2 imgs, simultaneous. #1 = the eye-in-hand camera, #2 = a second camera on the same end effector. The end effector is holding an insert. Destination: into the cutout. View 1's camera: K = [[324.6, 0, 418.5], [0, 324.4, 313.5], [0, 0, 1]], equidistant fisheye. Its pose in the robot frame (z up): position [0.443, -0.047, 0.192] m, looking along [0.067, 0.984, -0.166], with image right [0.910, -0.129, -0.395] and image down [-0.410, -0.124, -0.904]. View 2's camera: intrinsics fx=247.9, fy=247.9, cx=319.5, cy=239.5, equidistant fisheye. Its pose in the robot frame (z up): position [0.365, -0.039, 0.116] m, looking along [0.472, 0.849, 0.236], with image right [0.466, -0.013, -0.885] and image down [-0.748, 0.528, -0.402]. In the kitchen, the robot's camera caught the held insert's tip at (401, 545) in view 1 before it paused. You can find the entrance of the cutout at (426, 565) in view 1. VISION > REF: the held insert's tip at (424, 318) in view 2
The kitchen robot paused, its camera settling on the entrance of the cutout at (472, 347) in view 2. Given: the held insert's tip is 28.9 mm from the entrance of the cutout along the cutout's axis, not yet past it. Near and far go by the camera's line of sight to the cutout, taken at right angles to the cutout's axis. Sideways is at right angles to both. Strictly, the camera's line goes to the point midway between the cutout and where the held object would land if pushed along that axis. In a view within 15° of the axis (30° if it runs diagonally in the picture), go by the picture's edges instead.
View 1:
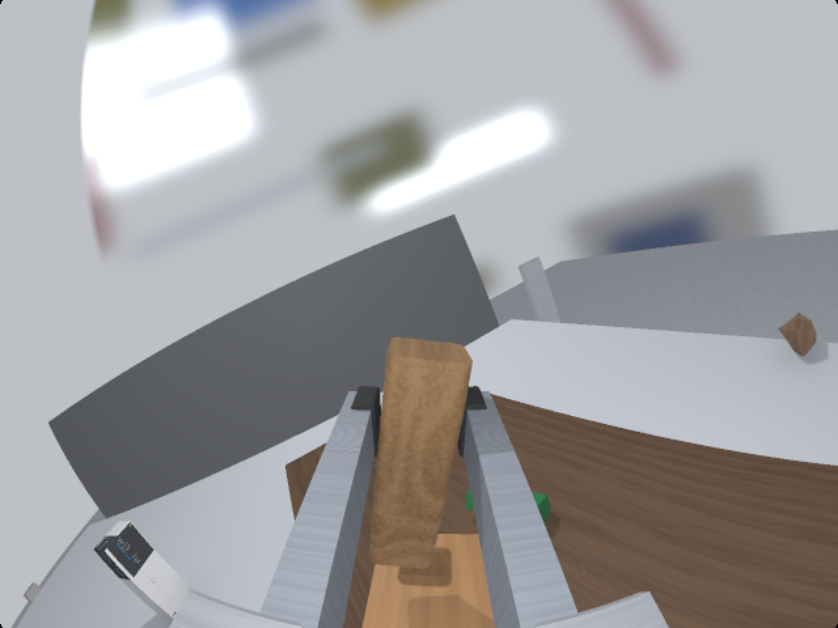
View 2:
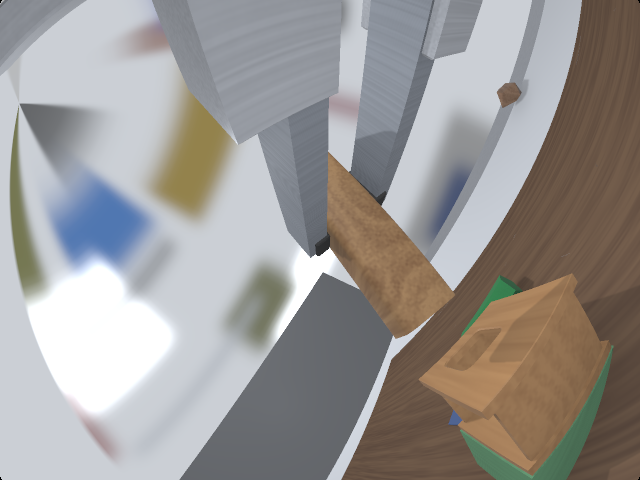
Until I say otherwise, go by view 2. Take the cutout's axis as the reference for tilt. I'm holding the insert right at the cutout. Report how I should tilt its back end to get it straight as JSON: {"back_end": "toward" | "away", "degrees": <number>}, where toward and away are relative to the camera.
{"back_end": "toward", "degrees": 6}

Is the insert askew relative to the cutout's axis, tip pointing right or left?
Left

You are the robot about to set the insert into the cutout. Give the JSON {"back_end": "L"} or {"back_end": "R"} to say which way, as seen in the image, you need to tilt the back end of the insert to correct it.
{"back_end": "L"}

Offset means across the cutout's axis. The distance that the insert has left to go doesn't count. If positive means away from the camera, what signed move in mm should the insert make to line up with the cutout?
+12.5 mm

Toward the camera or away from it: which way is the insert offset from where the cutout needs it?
Toward

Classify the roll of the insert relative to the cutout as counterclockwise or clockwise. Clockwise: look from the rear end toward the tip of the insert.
Counterclockwise

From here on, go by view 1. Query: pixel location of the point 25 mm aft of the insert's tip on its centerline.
(407, 504)

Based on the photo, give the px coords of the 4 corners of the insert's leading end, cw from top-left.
(374, 523), (429, 528), (431, 568), (368, 563)

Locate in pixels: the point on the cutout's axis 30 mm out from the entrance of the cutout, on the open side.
(429, 530)

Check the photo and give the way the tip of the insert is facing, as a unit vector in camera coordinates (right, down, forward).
[-0.12, 0.98, 0.13]

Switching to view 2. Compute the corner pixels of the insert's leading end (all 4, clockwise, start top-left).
(394, 339), (435, 306), (458, 292), (409, 334)

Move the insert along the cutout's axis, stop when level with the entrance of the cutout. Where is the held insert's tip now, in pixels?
(465, 367)

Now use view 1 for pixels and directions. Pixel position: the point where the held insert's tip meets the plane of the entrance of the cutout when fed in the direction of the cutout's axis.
(401, 578)

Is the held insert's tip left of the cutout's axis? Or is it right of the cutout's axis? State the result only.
Left

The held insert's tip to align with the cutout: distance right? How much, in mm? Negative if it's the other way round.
11.8
